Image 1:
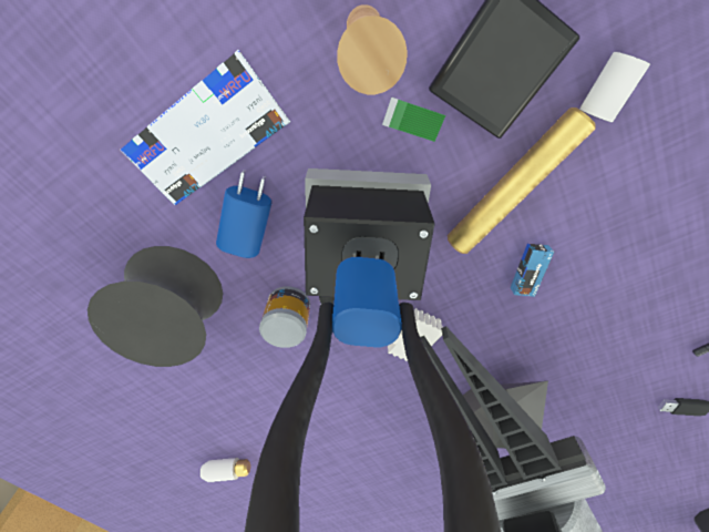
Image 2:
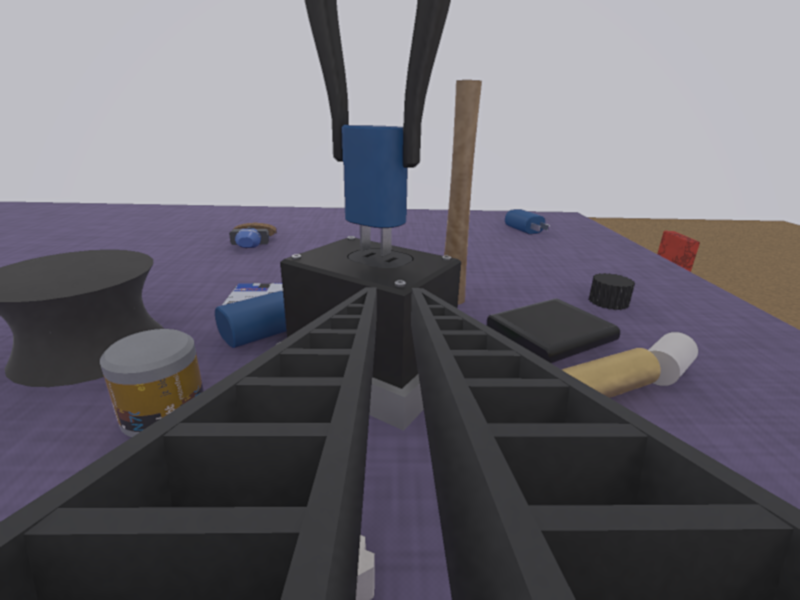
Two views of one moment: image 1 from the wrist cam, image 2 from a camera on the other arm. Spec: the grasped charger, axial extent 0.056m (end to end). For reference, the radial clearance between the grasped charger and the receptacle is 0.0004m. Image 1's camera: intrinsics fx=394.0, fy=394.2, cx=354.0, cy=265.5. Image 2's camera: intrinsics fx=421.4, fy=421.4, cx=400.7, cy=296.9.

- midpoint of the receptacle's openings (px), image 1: (370,257)
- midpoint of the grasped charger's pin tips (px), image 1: (365,258)
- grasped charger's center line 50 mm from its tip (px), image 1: (366,319)
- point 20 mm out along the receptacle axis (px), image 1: (371,278)
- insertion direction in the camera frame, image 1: [0.01, -0.55, 0.83]
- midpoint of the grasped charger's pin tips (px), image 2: (375,252)
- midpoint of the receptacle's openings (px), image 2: (380,257)
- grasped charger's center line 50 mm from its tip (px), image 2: (375,142)
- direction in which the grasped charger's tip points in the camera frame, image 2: [-0.02, 0.92, 0.40]
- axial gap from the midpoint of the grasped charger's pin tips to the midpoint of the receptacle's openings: 2 mm
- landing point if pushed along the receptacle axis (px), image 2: (375,256)
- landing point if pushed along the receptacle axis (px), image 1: (365,256)
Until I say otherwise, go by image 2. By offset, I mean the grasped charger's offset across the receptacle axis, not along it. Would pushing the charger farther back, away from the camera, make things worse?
Yes
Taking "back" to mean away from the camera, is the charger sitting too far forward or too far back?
too far back
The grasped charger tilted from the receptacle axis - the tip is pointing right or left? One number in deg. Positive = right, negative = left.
0.0
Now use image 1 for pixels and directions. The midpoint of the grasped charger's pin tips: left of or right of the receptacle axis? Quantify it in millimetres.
left, 3 mm
